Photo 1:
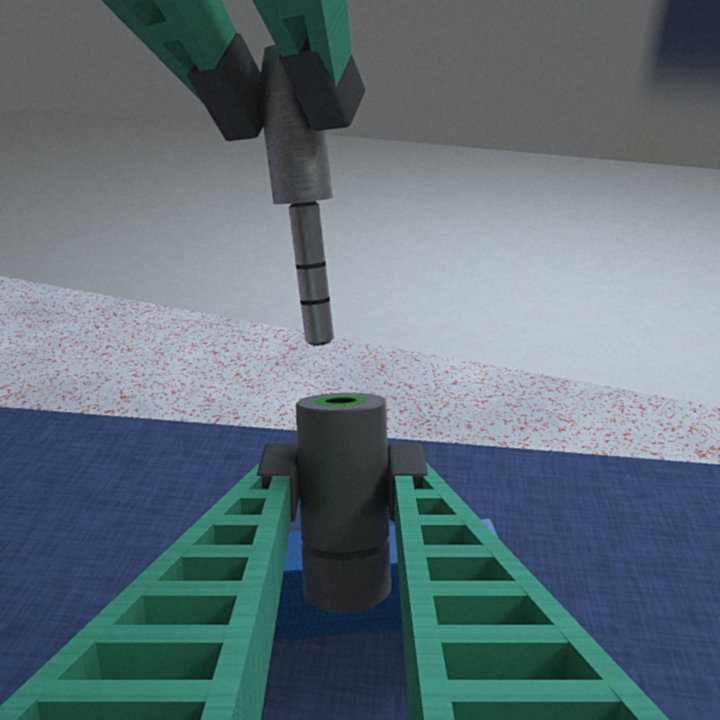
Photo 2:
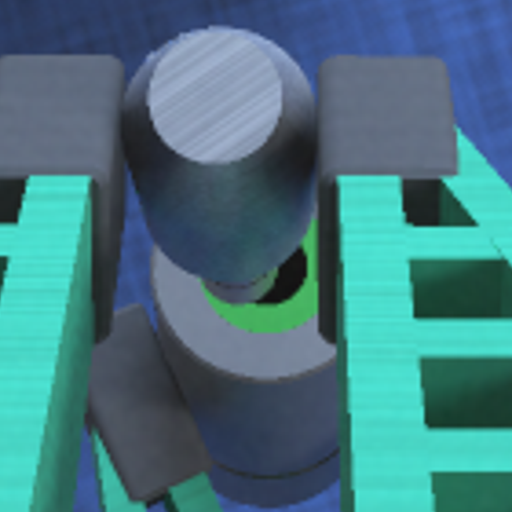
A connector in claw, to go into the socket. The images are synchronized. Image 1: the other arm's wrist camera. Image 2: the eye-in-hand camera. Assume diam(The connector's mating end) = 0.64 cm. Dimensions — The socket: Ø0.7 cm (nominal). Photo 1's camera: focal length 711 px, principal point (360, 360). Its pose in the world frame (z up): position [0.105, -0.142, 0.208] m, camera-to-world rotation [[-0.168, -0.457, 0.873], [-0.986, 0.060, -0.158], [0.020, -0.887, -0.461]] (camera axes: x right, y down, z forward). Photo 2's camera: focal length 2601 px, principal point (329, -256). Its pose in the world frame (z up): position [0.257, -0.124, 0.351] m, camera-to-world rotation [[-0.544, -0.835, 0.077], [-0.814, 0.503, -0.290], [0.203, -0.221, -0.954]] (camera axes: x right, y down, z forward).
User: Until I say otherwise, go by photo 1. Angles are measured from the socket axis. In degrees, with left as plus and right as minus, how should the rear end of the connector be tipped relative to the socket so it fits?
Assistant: -4°

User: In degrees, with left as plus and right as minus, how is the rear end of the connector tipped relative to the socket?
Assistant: +4°

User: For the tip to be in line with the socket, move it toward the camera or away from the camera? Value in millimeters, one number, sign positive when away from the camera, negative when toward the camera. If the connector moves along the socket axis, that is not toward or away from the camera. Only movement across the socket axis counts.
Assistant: 2.8

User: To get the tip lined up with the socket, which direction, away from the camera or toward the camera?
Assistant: away

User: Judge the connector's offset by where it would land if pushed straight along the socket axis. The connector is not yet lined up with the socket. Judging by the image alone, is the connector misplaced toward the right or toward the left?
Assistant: Toward the left

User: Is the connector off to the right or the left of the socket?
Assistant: It's off to the left.

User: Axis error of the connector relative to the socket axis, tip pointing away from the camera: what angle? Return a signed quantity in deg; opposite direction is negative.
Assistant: 7

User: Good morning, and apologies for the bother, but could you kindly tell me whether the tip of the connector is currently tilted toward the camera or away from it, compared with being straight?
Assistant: Away
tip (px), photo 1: (320, 343)
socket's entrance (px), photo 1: (340, 400)
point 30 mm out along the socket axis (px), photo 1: (336, 264)
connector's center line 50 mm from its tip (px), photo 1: (290, 97)
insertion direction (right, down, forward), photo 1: [0.03, 0.99, 0.14]
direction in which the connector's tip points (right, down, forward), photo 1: [0.10, 0.96, 0.27]
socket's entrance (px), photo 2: (267, 266)
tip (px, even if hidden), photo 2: (238, 267)
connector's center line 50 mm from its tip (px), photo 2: (220, 131)
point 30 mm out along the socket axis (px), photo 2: (265, 140)
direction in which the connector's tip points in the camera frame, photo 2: [-0.01, 0.36, 0.93]
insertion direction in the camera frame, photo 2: [-0.02, 0.49, 0.87]
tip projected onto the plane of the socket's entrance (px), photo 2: (240, 316)
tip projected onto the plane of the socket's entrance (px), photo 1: (322, 403)

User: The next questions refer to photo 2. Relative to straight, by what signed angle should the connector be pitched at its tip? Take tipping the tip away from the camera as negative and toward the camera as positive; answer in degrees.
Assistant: +9°

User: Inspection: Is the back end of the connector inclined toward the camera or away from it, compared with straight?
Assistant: The back end is inclined 9° toward the camera.
